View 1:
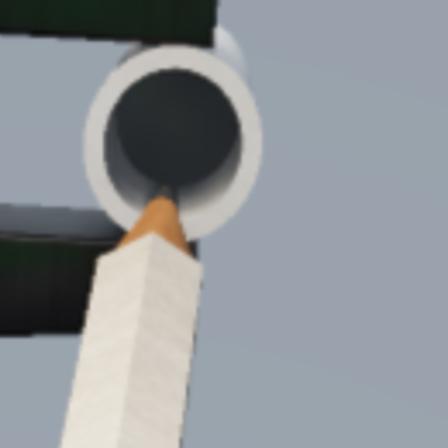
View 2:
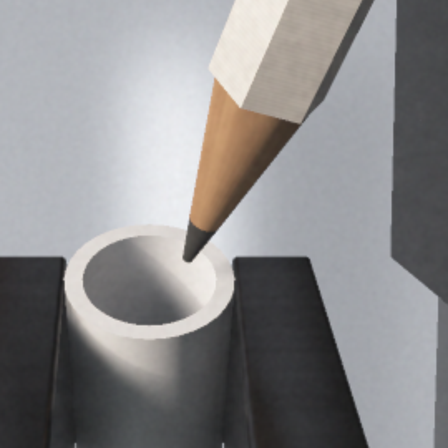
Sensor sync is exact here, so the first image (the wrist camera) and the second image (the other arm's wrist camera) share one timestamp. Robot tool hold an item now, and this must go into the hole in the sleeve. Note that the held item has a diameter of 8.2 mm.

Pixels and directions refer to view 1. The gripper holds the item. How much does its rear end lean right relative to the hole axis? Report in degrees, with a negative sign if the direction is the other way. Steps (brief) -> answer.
Leading end at (165, 191)
30 mm back along its center line: (133, 384)
If it were straight, that would be at (156, 241)
The difference has a component of 19.9 px left
At about 15.64 px/mm, that's 19.9 / 15.64 = 1.3 mm
Its rear end leans asin(1.3 / 30) = 2° that way, so its leading end points right
=> -2
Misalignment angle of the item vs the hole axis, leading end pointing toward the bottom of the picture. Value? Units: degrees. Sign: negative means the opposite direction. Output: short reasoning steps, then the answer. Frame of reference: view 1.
Leading end at (165, 191)
30 mm back along its center line: (133, 384)
If it were straight, that would be at (156, 241)
The difference has a component of 146.5 px toward the bottom of the picture
At about 16.7 px/mm, that's 146.5 / 16.7 = 8.8 mm
Its rear end leans asin(8.8 / 30) = 17° that way, so its leading end points toward the top of the picture
=> -17
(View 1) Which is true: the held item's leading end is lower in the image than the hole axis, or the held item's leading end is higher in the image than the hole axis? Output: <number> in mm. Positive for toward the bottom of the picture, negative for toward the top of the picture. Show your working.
Leading end at (165, 191), hole at (172, 146)
Gap along the axis ≈ 2.2 mm
Pushed straight in, it lands at (166, 188)
Its miss has a component of 42.7 px toward the bottom of the picture
Scale that way ≈ 14.75 px/mm
Offset = 42.7 / 14.75 = 2.9 mm
=> 2.9
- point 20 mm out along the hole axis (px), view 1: (167, 172)
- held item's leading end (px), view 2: (187, 259)
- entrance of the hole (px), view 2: (149, 278)
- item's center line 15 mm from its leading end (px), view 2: (258, 101)
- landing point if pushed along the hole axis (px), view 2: (186, 280)
